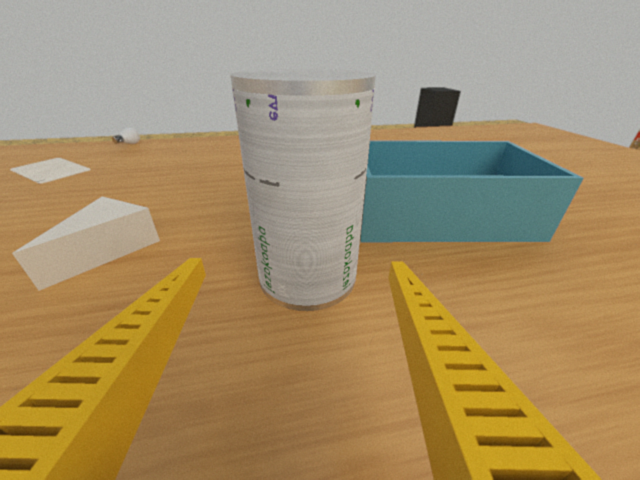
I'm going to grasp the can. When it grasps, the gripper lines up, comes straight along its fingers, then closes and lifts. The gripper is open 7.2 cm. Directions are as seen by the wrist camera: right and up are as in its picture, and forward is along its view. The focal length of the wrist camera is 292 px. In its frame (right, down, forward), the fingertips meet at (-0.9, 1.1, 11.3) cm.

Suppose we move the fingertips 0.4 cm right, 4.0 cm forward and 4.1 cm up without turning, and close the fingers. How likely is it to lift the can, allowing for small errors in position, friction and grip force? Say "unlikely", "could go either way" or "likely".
could go either way

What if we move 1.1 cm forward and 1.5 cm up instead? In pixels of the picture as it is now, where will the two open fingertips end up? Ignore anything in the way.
(214, 228) and (383, 230)

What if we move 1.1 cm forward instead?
(214, 264) and (383, 267)

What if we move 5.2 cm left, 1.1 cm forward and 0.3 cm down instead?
(92, 272) and (261, 275)

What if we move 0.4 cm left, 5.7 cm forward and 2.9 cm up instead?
(234, 207) and (358, 209)

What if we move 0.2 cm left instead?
(199, 266) and (385, 269)

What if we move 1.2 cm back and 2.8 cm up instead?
(189, 190) and (398, 193)

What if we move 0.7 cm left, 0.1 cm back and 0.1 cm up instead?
(183, 264) and (372, 267)

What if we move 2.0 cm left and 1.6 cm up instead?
(152, 226) and (338, 229)
